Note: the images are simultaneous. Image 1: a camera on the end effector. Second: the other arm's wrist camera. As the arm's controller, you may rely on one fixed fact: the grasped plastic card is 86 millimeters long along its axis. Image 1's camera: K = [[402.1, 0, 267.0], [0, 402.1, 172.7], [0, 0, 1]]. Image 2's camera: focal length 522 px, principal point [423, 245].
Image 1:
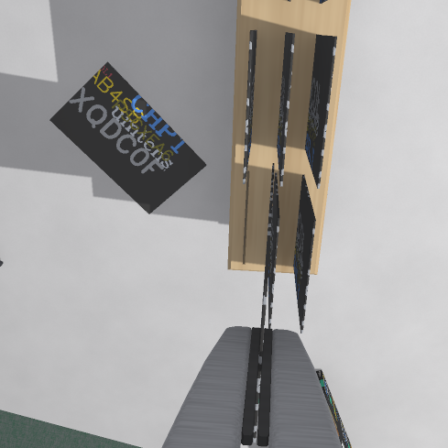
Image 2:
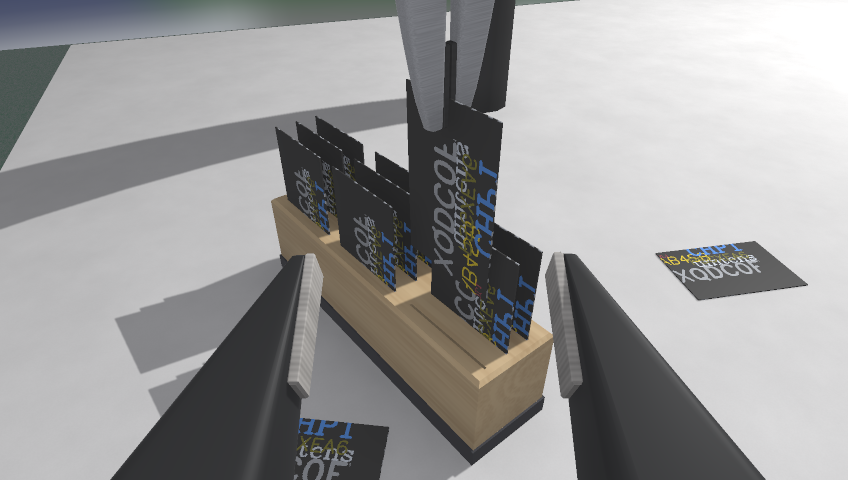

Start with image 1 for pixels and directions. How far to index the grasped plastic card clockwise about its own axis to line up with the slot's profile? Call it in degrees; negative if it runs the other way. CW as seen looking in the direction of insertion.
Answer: 0

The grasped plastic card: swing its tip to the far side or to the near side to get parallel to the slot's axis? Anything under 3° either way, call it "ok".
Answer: ok

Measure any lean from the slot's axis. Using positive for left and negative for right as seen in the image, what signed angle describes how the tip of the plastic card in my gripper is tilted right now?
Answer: -2°

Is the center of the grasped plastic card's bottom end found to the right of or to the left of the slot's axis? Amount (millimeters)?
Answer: Right, 11.5 mm

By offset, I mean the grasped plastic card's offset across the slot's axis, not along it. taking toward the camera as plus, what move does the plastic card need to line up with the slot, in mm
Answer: -13.3 mm

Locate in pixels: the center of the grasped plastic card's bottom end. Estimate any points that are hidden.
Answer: [269, 218]

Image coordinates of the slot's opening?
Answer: [245, 219]

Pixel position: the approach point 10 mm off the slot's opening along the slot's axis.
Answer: [244, 228]

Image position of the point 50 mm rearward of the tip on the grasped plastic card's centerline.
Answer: [265, 285]

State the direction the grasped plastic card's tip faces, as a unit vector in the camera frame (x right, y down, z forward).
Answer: [0.03, -0.35, 0.93]

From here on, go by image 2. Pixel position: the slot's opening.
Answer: [445, 334]

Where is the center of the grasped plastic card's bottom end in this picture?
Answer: [446, 271]

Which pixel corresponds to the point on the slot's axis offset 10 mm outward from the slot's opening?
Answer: [446, 318]

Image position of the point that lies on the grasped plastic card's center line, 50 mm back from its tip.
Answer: [448, 181]

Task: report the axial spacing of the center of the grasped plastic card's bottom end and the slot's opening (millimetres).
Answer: 24.1 mm

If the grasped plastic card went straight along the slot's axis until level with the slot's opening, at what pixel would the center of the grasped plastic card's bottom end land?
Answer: [445, 309]

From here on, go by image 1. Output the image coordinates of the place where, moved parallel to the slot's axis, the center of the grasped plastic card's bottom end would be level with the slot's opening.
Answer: [269, 197]

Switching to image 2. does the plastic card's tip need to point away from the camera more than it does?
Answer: no

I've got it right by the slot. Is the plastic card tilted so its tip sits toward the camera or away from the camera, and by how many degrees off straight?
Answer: Tip away from the camera, 2°
